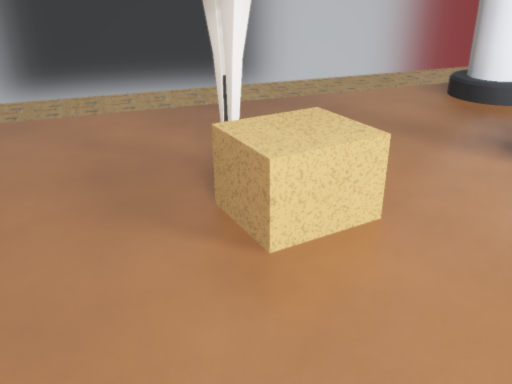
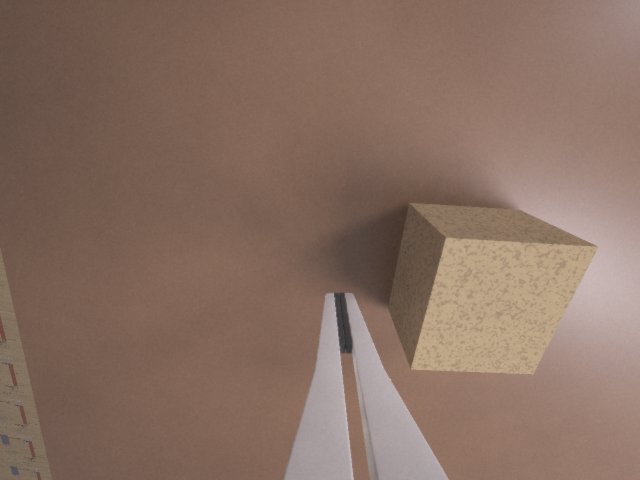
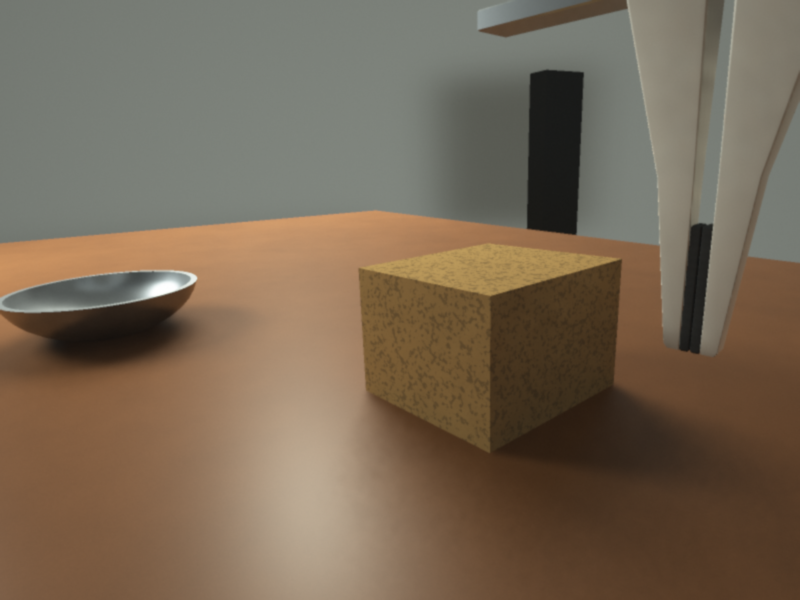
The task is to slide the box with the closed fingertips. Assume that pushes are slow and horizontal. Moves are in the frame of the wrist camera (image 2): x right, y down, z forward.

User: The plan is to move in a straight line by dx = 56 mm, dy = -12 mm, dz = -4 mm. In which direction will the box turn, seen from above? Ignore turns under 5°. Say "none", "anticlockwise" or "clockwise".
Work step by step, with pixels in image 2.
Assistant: The push goes from (339, 296) to (459, 273).
In image 2, it goes mostly right.
The center of mass is at (468, 284). Projected to the push's height, it's at (474, 292).
The push's line passes above the center of mass.
Pushing right, above the center of mass, turns it clockwise.
Answer: clockwise
